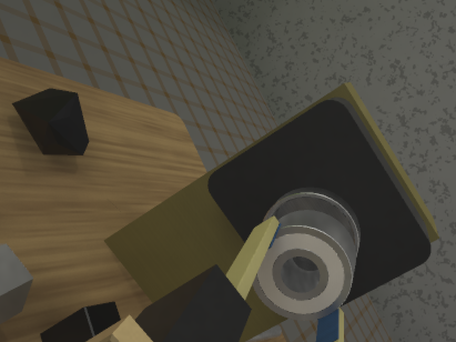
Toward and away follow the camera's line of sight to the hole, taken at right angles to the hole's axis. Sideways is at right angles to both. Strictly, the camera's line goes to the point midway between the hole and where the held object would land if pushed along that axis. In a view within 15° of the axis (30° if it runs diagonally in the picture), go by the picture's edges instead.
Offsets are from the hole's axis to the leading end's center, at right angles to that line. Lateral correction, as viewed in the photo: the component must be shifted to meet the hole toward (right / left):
Left
